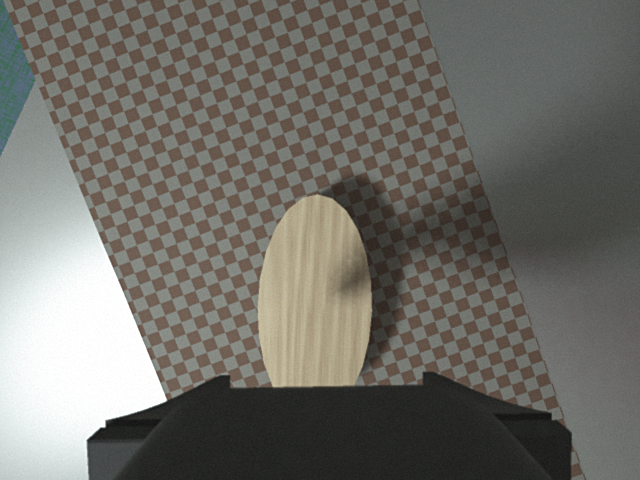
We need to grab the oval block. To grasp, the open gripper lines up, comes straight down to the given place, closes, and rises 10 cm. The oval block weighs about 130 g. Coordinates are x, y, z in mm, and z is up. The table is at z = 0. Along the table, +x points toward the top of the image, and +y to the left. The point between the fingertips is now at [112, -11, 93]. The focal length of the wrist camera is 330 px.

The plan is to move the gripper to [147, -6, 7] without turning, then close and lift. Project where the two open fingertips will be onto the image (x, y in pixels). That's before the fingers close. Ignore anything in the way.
[259, 264] and [374, 262]

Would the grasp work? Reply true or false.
true
